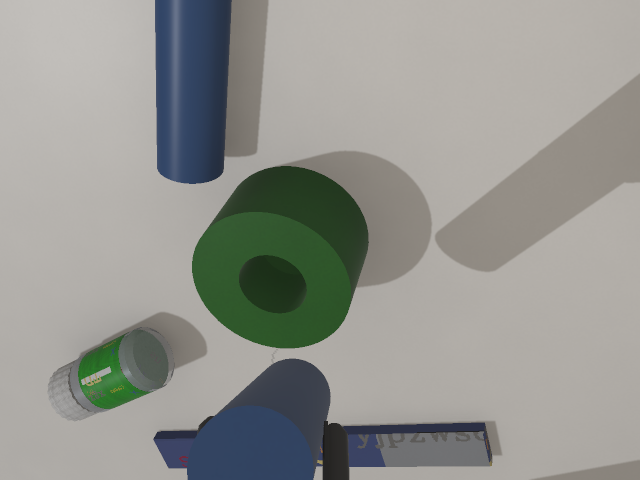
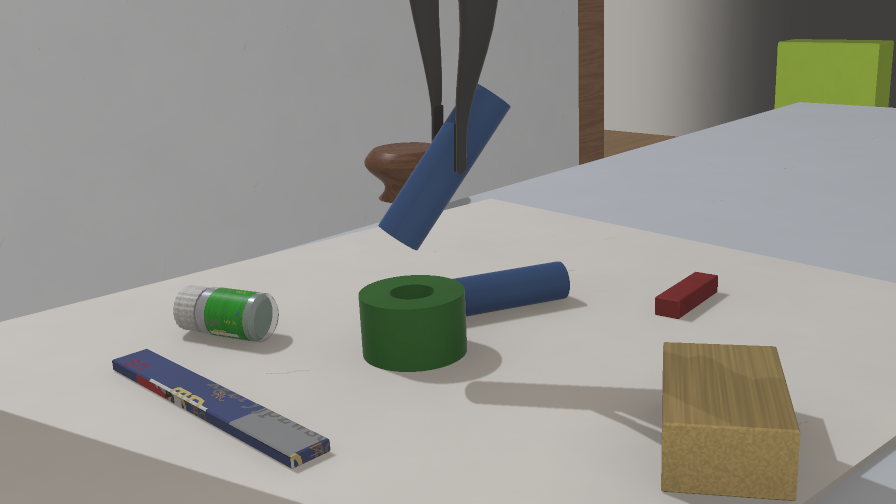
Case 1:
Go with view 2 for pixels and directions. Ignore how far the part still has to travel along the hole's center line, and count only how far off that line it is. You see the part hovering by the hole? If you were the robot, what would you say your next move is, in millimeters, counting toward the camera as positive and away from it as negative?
-16.9 mm
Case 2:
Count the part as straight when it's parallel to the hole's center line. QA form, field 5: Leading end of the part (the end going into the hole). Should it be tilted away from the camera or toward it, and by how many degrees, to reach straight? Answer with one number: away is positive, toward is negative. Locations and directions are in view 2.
9.3°
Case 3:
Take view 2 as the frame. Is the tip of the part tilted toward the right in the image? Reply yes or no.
no
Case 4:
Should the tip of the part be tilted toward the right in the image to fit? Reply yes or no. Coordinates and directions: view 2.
yes
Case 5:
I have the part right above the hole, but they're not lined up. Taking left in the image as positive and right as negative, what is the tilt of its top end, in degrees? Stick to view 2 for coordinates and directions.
-36.2°
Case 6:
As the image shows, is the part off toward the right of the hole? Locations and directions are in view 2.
No
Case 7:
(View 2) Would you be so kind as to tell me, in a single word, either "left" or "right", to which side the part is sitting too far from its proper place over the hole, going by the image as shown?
left
